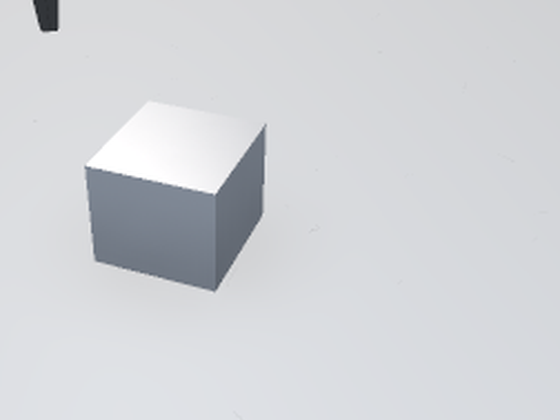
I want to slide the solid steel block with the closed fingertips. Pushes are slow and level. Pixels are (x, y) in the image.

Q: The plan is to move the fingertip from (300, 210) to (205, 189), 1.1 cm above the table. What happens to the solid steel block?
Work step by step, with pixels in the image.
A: In the image, it goes mostly left.
The center of mass is at (180, 192). Projected to the push's height, it's at (180, 213).
The push's line passes above the center of mass.
Pushing left, above the center of mass, turns it counterclockwise.
Answer: It slides, and turns counterclockwise by about 40° (seen from above).
